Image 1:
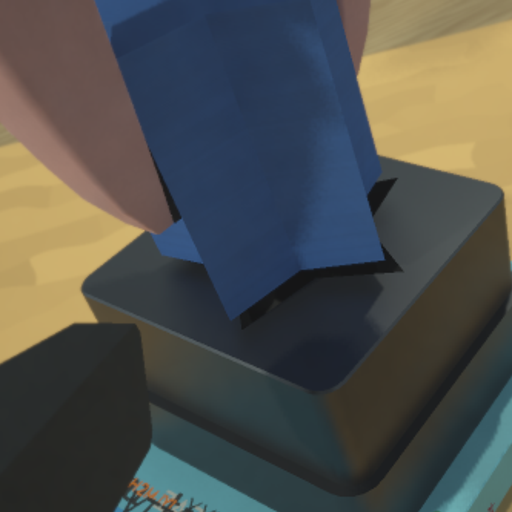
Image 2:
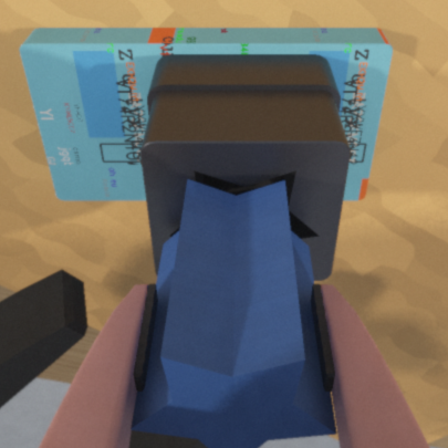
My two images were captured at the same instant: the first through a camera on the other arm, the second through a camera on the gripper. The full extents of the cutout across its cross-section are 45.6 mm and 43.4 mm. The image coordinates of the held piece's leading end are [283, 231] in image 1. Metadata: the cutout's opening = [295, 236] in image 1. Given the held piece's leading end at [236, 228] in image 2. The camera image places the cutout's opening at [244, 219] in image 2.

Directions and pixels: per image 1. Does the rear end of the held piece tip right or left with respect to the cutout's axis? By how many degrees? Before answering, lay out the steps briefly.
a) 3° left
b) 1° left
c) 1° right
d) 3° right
Leading end at [283, 231]
30 mm back along its center line: [226, 82]
If it were straight, that would be at [236, 82]
The difference has a component of 9.1 px left
At about 6.54 px/mm, that's 9.1 / 6.54 = 1.4 mm
Its rear end leans asin(1.4 / 30) = 3° that way, so its leading end points right
Answer: a
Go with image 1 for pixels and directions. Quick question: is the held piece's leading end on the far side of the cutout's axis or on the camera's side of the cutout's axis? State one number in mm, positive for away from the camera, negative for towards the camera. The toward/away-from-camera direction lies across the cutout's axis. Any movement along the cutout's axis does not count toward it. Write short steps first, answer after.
Image 1: leading end at [283, 231], cutout at [295, 236]
Image 2: leading end at [236, 228], cutout at [244, 219]
Let g be the gap along the axis, d the offset away from image 1's camera, and s the offset to the right in image 1
s ≈ -1.8 mm
In image 1 it looks 1.4 mm out along the axis: 0.81 g + 0.59 d = 1.4
In image 2 it looks 2.3 mm out along the axis: 0.77 g - 0.48 d + 0.42 s = 2.3
Solving: g = 2.9 mm, d = -1.7 mm
Answer: -1.7
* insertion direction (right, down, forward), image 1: [0.13, 0.76, 0.64]
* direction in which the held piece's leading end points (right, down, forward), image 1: [0.18, 0.76, 0.62]
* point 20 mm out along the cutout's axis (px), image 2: [245, 284]
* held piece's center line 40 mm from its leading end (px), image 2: [233, 382]
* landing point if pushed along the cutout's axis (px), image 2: [235, 219]
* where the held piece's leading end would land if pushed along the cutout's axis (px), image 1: [287, 244]
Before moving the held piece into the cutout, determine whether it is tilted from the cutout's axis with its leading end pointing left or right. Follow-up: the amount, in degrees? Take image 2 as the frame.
right, 1°
